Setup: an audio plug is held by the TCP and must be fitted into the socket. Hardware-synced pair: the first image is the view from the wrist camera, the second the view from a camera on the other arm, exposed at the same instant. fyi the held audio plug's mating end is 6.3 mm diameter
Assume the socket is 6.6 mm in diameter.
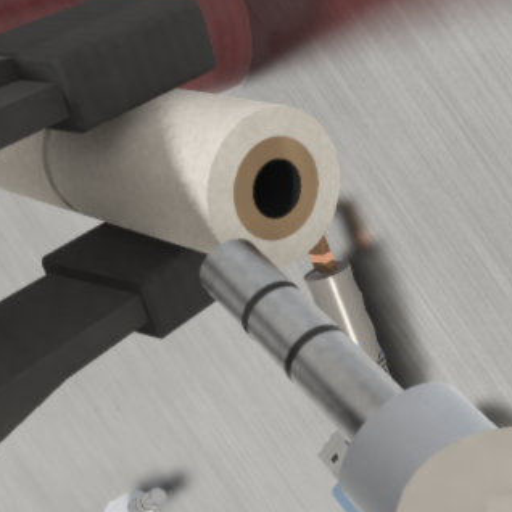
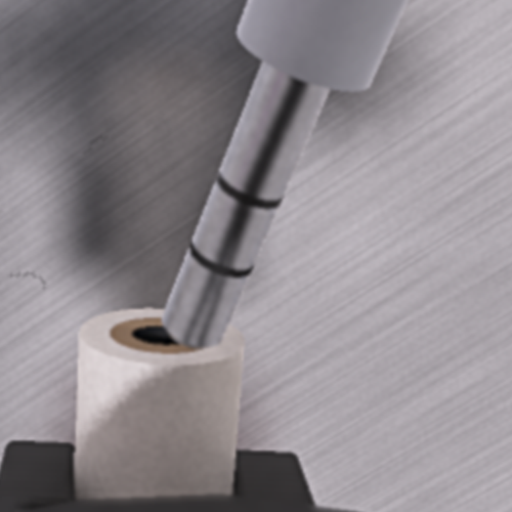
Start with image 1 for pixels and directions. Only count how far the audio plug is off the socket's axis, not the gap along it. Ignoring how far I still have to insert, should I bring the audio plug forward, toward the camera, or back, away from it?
I should bring it back.
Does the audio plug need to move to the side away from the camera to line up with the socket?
Yes
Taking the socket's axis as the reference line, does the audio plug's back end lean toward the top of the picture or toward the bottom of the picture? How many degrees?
Down, 20°
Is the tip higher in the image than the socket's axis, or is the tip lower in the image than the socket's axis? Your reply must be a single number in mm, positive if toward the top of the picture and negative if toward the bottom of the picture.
-8.7
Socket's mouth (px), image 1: [277, 188]
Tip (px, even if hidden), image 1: [224, 261]
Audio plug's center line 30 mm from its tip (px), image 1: [403, 443]
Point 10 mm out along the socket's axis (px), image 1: [340, 203]
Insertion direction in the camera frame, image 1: [-0.79, -0.19, 0.59]
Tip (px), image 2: [189, 335]
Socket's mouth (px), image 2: [162, 335]
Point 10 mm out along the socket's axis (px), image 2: [167, 244]
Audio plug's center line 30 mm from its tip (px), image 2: [304, 56]
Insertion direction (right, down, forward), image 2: [-0.05, 0.91, 0.40]
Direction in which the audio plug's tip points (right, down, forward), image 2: [-0.32, 0.77, 0.55]
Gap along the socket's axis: 4.0 mm
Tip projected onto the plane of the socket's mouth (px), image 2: [186, 373]
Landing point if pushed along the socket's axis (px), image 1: [200, 254]
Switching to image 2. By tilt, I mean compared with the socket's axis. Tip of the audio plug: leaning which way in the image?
Left
